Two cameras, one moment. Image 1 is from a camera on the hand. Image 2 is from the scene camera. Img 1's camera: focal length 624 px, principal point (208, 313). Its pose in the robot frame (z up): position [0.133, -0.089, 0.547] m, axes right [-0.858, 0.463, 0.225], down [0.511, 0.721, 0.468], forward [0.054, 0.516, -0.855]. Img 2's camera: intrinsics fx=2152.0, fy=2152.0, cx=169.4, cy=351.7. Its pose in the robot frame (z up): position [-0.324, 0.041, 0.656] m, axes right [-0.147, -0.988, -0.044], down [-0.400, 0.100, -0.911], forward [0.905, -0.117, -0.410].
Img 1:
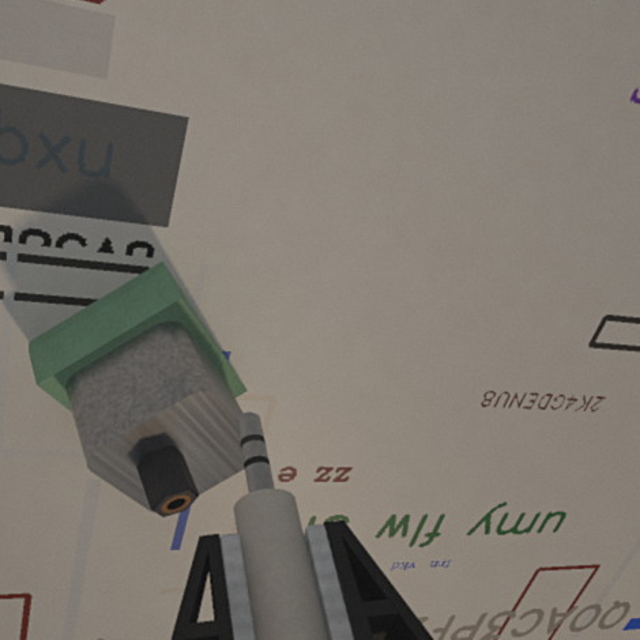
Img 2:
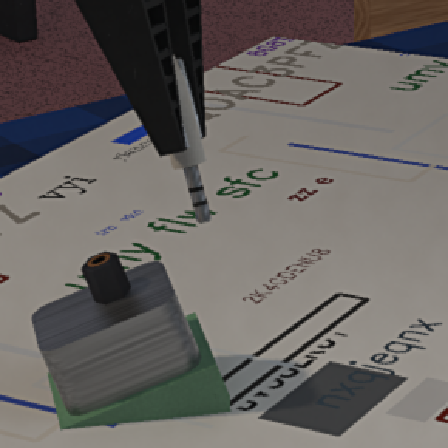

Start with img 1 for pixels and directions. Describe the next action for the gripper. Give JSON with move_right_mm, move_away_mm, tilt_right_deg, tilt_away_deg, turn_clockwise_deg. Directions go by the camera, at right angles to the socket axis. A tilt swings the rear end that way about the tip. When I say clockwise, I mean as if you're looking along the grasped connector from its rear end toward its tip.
{"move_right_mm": -16.3, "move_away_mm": 31.0, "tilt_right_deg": 14, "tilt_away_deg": 5, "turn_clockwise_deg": 0}
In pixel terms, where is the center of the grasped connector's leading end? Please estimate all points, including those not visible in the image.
(247, 417)
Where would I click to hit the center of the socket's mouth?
(176, 503)
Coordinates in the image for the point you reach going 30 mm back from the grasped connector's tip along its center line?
(289, 636)
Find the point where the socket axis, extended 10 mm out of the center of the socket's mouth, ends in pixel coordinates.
(194, 552)
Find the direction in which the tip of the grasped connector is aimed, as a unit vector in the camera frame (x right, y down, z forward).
[-0.11, -0.69, 0.71]
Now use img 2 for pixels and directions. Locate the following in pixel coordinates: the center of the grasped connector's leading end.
(204, 222)
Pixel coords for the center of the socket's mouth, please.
(98, 260)
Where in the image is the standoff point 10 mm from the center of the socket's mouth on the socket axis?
(83, 225)
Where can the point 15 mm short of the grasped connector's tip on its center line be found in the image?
(188, 160)
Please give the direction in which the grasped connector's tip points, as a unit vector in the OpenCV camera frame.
[0.26, 0.94, 0.21]
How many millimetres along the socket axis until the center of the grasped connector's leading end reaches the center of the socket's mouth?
8 mm
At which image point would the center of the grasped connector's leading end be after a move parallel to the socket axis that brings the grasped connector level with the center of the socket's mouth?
(216, 250)
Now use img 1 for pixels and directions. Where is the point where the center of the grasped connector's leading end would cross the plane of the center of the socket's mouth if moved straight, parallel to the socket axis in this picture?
(227, 378)
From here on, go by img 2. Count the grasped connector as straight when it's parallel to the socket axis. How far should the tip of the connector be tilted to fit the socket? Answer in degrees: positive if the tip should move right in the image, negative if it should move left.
+7°
